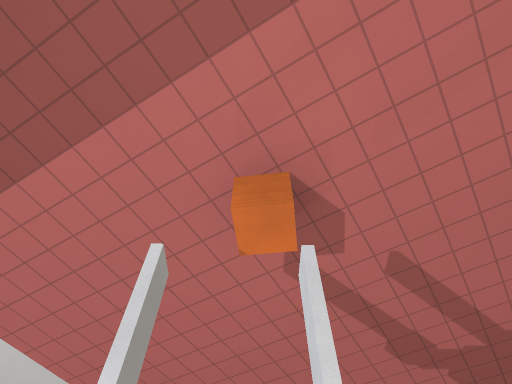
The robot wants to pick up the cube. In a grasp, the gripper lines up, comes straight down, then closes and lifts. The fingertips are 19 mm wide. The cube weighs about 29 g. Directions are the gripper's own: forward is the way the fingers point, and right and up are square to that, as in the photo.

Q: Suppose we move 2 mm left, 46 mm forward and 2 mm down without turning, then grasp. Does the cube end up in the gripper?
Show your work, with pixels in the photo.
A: Open fingertips: (180, 206) and (288, 207)
Their height above the table: 13 mm
Way in: a finger hits the cube at (296, 239).
Answer: No

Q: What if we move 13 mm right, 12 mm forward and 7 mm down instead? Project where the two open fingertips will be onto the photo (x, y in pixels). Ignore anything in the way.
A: (198, 252) and (321, 253)

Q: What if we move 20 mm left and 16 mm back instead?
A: (110, 284) and (256, 285)

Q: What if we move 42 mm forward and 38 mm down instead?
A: (188, 258) and (288, 259)
